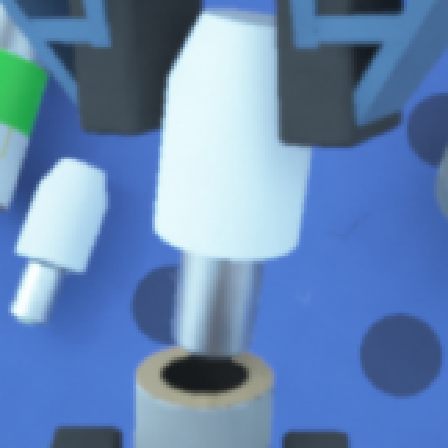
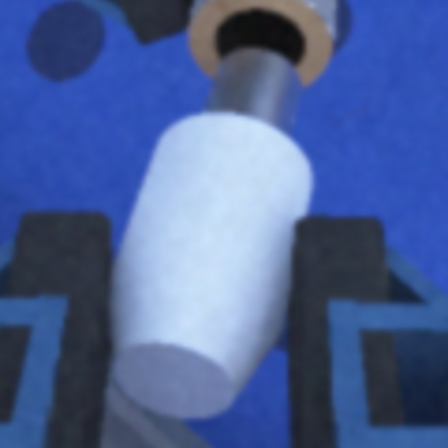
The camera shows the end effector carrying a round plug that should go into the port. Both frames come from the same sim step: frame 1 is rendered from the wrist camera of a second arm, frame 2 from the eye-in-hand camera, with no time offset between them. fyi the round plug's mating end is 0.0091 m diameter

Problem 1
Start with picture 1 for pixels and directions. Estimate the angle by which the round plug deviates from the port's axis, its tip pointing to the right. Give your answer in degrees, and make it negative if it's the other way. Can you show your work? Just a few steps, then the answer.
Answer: Tip at (211, 346)
30 mm back along its center line: (245, 84)
If it were straight, that would be at (220, 79)
The difference has a component of 25.0 px to the right
At about 9.89 px/mm, that's 25.0 / 9.89 = 2.5 mm
Its rear end leans asin(2.5 / 30) = 5° that way, so its tip points to the left
Answer: -5
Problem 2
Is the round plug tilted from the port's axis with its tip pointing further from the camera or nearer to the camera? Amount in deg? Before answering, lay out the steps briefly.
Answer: Tip at (211, 346)
30 mm back along its center line: (245, 84)
If it were straight, that would be at (220, 79)
The difference has a component of 2.3 px nearer to the camera
At about 1.46 px/mm, that's 2.3 / 1.46 = 1.6 mm
Its rear end leans asin(1.6 / 30) = 3° that way, so its tip points further from the camera
Answer: 3° further
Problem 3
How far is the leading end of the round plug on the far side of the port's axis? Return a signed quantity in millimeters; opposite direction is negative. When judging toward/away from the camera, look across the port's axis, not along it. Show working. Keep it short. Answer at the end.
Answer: Picture 1: tip at (211, 346), port at (205, 373)
Picture 2: tip at (260, 73), port at (260, 43)
Let g be the gap along the axis, d the offset away from picture 1's camera, and s the offset to the right in picture 1
s ≈ 0.7 mm
In picture 1 it looks 3.0 mm out along the axis: 0.89 g + 0.46 d = 3.0
In picture 2 it looks 0.5 mm across the axis (right is positive): 0.57 d - 0.82 s = 0.5
Solving: g = 2.4 mm, d = 1.9 mm
Answer: 1.9
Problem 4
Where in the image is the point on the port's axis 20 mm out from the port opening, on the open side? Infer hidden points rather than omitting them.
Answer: (210, 201)
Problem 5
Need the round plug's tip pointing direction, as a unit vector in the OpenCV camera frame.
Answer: [-0.14, 0.93, 0.33]
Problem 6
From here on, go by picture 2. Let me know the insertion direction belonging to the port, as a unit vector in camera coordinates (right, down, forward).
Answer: [0.07, -0.58, 0.81]
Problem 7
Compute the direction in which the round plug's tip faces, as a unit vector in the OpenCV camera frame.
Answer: [0.16, -0.57, 0.80]
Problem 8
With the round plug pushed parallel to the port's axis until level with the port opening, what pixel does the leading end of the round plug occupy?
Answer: (263, 57)
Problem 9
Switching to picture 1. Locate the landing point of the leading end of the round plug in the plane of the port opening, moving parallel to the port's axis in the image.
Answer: (211, 366)
